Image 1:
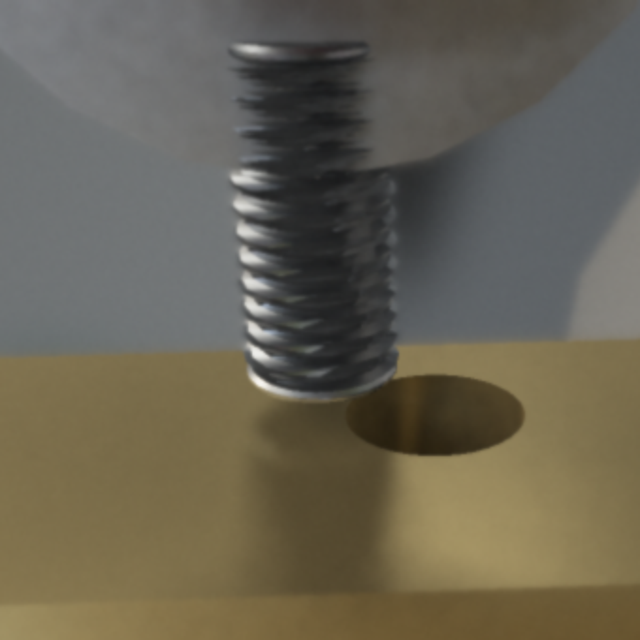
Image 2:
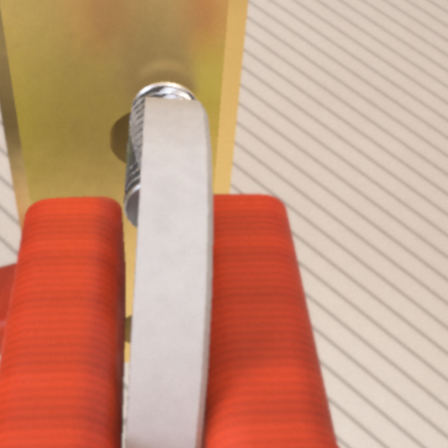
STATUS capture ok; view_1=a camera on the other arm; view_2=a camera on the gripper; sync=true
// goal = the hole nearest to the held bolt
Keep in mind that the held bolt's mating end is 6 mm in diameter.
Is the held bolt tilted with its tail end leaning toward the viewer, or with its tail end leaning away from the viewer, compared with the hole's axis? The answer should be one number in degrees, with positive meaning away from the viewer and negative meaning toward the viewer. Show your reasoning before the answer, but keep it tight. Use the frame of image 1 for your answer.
If it were straight, the held bolt would be seen about 65° from end-on
It's seen about 63° from end-on
Its tail end leans 65 - 63 = 2° toward the viewer, so its tip points away from the viewer
Answer: -2

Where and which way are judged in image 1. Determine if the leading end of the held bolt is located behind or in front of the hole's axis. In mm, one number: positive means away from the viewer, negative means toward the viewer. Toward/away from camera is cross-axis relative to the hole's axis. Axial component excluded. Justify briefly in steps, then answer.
Image 1: tip at (322, 370), hole at (434, 412)
Image 2: tip at (165, 109), hole at (146, 139)
Let g be the gap along the axis, d the offset away from image 1's camera, and s the offset to the right in image 1
s ≈ -4.2 mm
In image 1 it looks 1.6 mm out along the axis: 0.89 g + 0.45 d + 0.03 s = 1.6
In image 2 it looks 1.6 mm across the axis (right is positive): 1.0 d - 0.01 s = 1.6
Solving: g = 1.2 mm, d = 1.6 mm
Answer: +1.6

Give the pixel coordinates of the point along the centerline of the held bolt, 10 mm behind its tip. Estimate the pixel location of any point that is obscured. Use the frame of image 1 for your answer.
(308, 107)

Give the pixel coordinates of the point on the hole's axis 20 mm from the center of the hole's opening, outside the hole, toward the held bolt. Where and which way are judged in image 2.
(147, 317)

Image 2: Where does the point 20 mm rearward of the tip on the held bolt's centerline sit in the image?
(161, 290)

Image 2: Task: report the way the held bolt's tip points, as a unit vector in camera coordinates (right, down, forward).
[0.01, -0.66, 0.75]

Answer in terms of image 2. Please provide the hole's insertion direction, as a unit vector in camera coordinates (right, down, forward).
[-0.02, -0.66, 0.75]

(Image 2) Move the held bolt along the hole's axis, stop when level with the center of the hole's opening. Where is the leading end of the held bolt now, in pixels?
(165, 101)

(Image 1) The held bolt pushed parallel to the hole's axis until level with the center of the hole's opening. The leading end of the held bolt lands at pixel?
(324, 396)
